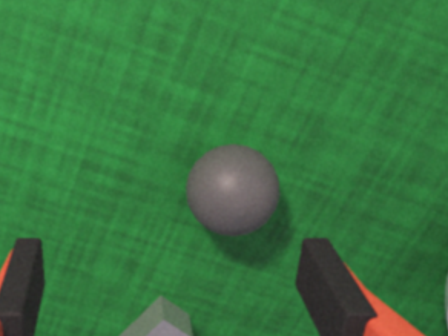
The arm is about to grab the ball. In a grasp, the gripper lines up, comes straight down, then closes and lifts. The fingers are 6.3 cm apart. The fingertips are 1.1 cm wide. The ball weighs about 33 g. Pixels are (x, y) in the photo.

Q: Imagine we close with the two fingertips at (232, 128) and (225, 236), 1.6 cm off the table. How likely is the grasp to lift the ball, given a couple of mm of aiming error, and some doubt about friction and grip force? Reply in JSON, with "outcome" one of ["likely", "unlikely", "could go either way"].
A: {"outcome": "likely"}
